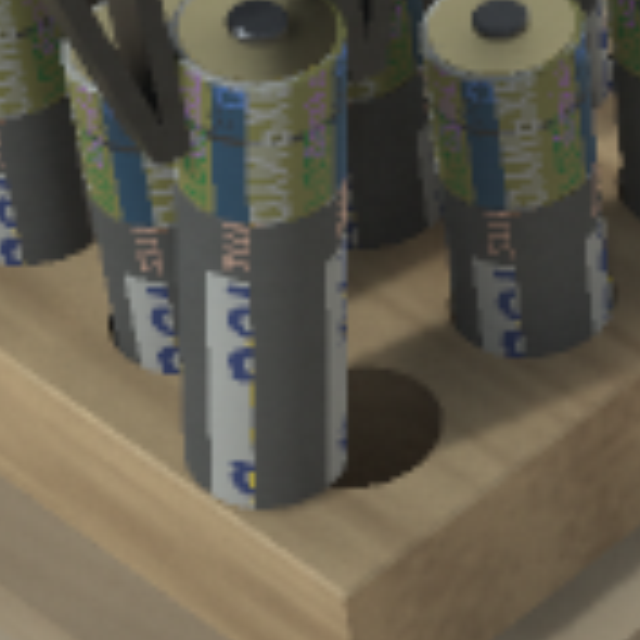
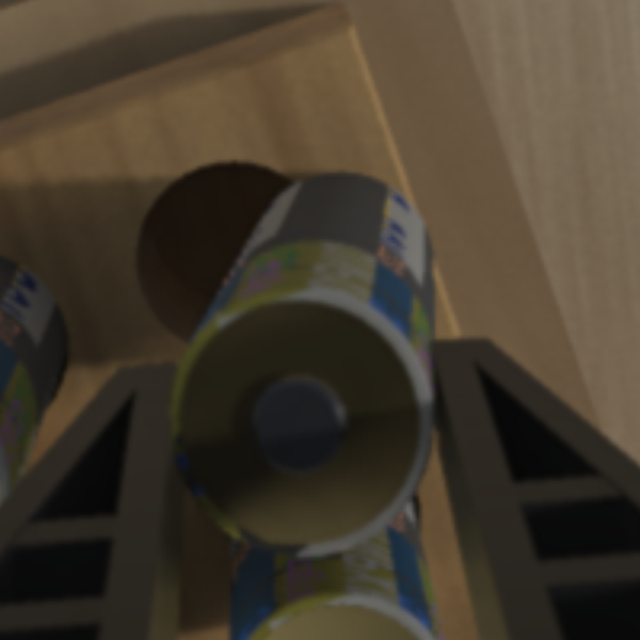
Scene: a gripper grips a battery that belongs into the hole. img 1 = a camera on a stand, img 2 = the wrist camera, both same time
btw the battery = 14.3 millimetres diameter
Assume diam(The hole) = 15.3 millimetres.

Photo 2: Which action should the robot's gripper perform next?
Swing the battery's rear end 5.0 degrees to the right and 3.3 degrees toward the bottom of the picture, pivoting on its leading end. Shift the battery 8.6 mm to the left. Then push it straight in.
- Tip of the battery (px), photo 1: [265, 453]
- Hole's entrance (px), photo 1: [357, 427]
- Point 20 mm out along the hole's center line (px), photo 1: [332, 263]
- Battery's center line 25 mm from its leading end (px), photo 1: [261, 249]
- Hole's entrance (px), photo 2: [233, 257]
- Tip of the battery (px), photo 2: [342, 263]
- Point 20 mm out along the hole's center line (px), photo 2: [229, 323]
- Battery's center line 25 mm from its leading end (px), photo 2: [325, 327]
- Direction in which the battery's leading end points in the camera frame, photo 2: [0.08, 0.05, 0.99]
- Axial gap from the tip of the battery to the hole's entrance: 0.8 mm
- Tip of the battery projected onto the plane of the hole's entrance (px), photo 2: [342, 260]
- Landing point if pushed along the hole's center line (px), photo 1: [266, 459]
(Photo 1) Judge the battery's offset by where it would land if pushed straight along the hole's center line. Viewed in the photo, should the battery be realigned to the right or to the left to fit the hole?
Right
